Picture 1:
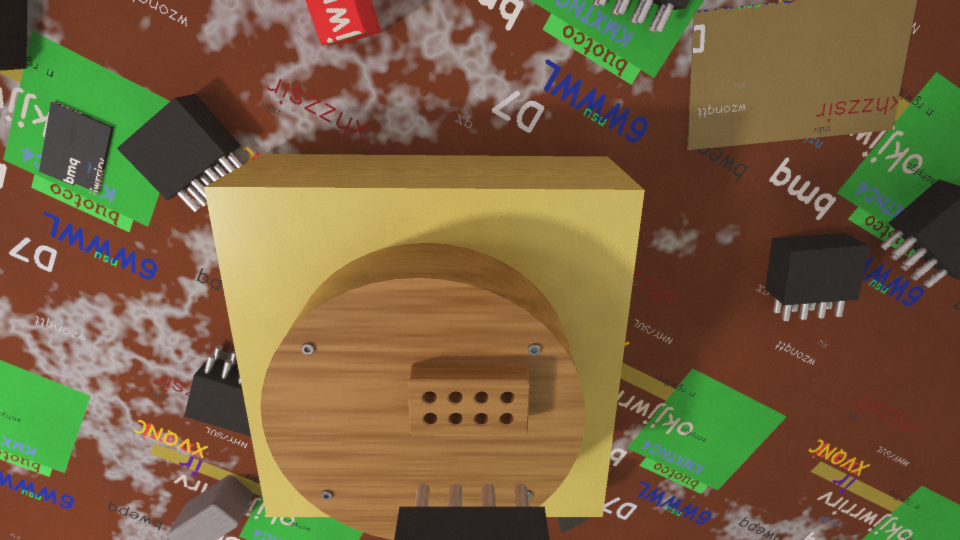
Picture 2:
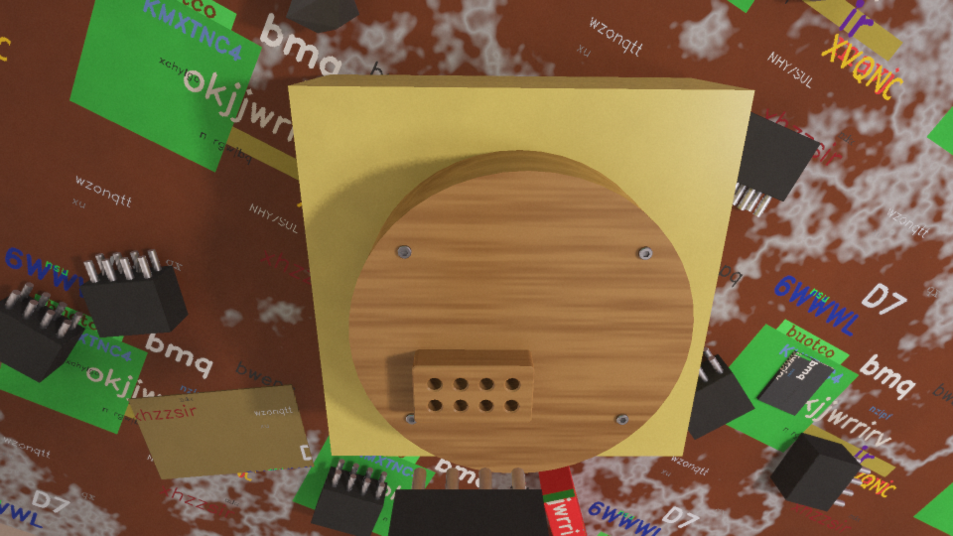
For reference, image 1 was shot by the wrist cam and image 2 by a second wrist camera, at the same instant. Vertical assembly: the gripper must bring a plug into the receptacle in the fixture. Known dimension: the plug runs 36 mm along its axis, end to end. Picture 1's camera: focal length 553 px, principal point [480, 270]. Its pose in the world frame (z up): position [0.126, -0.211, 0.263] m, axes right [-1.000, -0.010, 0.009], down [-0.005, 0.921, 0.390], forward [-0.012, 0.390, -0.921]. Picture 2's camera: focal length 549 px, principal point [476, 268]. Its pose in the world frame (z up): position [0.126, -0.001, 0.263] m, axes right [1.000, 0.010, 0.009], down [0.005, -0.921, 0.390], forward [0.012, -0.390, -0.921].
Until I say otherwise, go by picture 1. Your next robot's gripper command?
Move the plug 1 mm to the left. Then slide it straight in.
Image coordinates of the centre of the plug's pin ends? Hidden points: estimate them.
[472, 500]
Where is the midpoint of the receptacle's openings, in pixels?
[468, 409]
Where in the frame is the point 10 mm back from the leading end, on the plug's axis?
[472, 534]
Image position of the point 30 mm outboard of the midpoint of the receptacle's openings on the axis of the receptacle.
[467, 480]
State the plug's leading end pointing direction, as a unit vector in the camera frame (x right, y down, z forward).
[-0.01, -0.39, 0.92]
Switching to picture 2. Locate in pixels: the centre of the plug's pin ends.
[468, 485]
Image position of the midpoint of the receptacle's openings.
[473, 395]
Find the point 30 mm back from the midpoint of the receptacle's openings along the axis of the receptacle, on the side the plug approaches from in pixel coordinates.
[473, 465]
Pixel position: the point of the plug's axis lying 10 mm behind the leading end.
[468, 517]
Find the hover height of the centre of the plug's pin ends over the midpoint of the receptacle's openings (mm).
37
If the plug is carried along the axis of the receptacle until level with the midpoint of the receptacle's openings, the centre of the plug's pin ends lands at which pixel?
[469, 395]
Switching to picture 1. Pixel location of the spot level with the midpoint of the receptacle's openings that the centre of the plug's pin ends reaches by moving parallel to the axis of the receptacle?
[472, 409]
